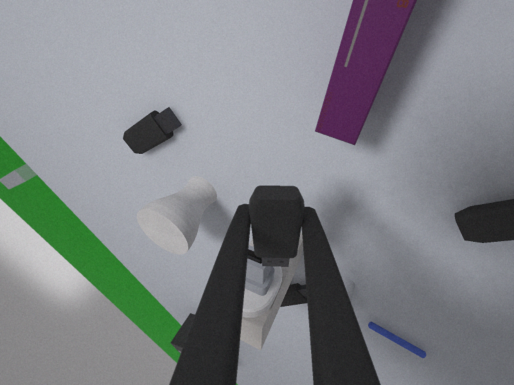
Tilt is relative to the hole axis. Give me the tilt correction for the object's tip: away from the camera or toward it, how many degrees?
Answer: Toward the camera, 10°
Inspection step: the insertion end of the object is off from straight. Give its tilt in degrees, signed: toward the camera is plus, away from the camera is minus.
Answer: -10°
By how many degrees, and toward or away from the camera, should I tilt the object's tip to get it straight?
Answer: 10 degrees, toward the camera.
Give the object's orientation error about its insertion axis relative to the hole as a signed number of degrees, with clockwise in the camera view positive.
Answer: -23°
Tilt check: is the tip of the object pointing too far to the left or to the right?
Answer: right
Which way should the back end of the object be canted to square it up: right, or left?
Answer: It should be canted right.
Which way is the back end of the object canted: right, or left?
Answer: It's canted left.
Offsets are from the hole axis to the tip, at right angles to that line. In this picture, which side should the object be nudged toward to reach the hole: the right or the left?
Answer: It should be nudged toward the left.
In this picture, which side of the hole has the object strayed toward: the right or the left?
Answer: It has strayed toward the right.
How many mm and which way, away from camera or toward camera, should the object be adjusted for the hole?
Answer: 3.7 mm away from the camera.
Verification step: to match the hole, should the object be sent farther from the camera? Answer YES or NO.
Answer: YES
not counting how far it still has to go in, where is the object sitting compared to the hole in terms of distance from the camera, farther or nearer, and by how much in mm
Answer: nearer, 3.7 mm
